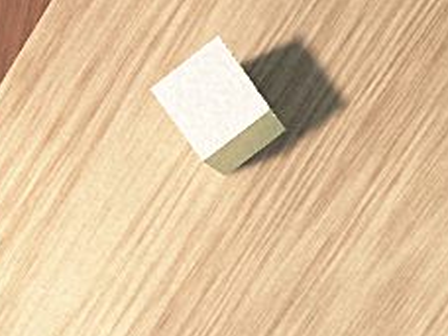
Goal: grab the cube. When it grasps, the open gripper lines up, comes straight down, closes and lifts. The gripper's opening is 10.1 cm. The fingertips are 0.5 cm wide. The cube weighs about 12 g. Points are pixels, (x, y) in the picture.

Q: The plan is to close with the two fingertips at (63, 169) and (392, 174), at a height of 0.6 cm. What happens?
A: It slips out as the fingers close.
